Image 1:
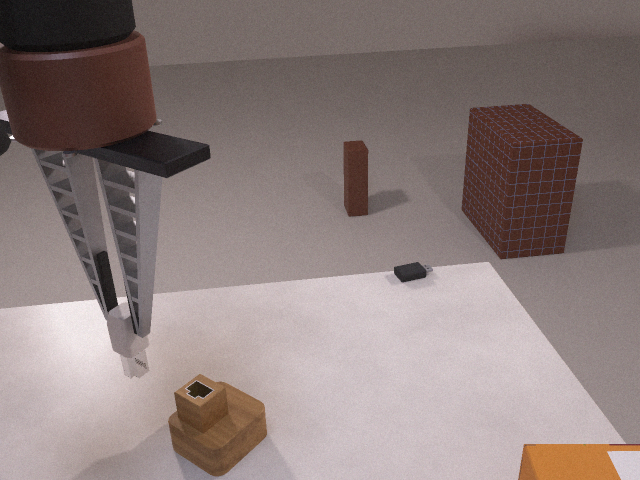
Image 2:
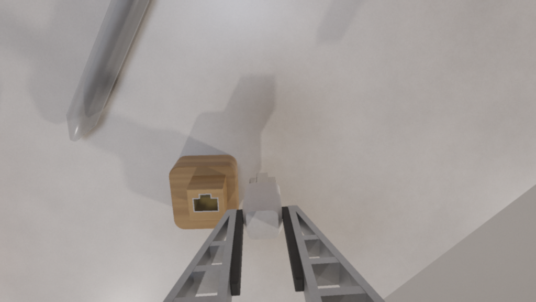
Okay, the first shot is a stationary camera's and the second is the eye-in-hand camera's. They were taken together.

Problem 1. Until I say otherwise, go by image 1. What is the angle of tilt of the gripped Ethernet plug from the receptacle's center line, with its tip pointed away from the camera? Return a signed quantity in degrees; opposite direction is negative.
3
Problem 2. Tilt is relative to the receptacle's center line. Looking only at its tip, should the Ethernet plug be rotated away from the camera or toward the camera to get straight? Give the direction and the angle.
Toward the camera, 3°
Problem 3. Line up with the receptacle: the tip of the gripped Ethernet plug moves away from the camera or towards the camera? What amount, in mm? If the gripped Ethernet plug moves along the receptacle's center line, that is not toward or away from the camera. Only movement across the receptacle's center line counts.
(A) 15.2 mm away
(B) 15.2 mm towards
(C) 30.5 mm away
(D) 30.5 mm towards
B
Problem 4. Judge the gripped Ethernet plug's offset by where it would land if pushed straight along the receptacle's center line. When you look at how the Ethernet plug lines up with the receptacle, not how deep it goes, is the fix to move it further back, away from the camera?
No
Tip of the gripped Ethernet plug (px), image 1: [136, 370]
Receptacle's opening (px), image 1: [199, 389]
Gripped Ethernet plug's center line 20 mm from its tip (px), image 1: [129, 339]
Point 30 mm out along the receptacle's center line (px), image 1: [192, 340]
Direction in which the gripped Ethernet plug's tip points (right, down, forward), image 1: [0.02, 0.86, 0.51]
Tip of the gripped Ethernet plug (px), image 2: [262, 183]
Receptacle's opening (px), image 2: [205, 204]
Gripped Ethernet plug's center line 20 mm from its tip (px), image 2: [262, 203]
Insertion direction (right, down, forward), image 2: [-0.02, -0.30, 0.95]
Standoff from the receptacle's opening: 7.9 mm
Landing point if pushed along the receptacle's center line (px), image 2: [262, 176]
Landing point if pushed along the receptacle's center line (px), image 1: [138, 382]
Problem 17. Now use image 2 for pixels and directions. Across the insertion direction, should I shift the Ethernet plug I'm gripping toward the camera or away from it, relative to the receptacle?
I should shift it away from the camera.
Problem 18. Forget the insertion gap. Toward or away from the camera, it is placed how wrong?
Too much toward the camera
